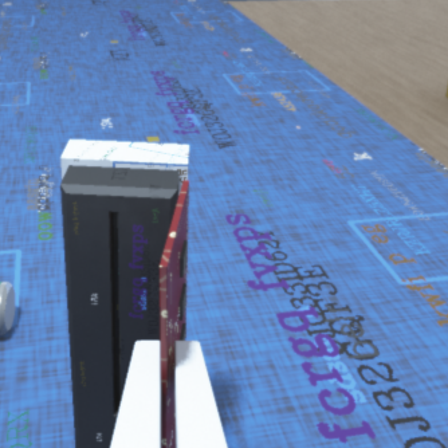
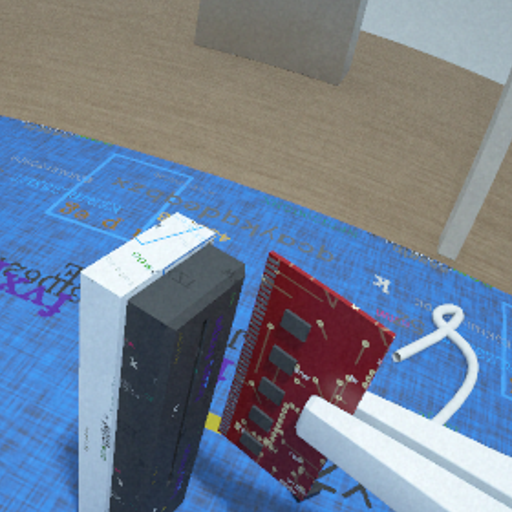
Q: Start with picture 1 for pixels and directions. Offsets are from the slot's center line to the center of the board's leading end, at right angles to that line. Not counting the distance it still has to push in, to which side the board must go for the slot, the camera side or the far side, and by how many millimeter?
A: To the far side, 15.8 mm.
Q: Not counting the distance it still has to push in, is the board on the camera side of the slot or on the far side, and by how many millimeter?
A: On the camera side, 15.8 mm.
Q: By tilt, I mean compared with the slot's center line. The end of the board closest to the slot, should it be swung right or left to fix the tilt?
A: It should be swung left.
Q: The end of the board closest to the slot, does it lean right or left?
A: It leans right.
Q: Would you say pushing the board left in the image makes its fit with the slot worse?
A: No
